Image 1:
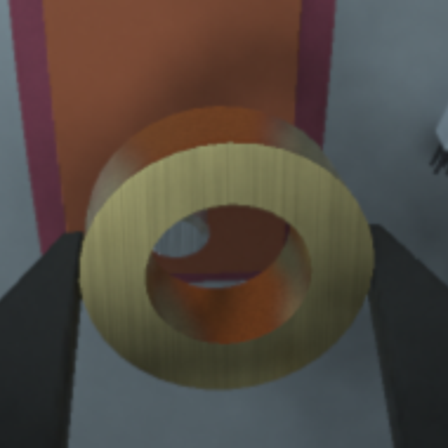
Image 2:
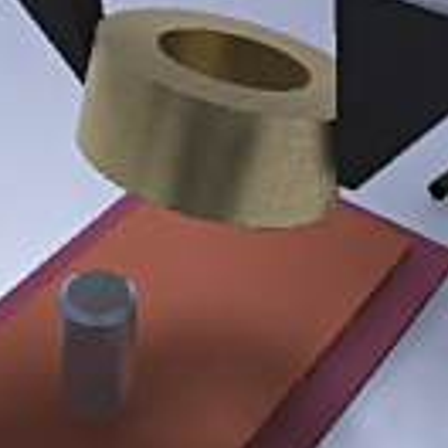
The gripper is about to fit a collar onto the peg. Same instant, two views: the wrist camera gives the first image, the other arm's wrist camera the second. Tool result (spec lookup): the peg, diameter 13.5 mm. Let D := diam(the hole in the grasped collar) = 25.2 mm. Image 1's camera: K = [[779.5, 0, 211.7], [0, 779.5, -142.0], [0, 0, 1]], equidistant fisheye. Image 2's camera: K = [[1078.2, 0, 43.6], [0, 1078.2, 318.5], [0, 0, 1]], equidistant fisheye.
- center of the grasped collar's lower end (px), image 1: [217, 226]
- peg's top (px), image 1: [176, 239]
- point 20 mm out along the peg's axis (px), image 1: [177, 309]
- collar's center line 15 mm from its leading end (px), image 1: [226, 267]
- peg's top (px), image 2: [97, 291]
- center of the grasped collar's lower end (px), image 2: [208, 159]
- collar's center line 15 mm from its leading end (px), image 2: [229, 76]
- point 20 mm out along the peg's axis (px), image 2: [96, 199]
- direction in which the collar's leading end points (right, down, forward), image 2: [-0.17, 0.81, 0.56]
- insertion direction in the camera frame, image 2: [0.05, 0.70, 0.71]
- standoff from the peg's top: 18.7 mm
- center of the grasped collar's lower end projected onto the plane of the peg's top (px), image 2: [202, 244]
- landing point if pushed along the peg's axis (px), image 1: [212, 161]
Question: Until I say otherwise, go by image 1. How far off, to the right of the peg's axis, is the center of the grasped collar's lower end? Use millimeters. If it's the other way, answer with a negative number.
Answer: 7.9
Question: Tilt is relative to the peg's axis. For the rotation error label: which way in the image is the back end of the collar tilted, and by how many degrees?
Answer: Right, 3°
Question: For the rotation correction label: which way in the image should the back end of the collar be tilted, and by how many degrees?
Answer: Left, 3°
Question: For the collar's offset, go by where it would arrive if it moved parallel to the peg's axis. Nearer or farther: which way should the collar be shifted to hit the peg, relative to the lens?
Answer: Farther
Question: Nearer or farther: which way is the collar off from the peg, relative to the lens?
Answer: Nearer
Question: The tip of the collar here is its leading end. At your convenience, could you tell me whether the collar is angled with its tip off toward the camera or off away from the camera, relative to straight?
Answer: Away
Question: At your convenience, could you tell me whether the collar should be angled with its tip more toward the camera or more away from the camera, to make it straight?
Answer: Toward
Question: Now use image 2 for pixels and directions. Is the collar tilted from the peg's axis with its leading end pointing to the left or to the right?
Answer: left
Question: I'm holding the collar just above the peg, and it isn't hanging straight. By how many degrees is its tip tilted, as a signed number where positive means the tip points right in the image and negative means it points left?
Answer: -11°
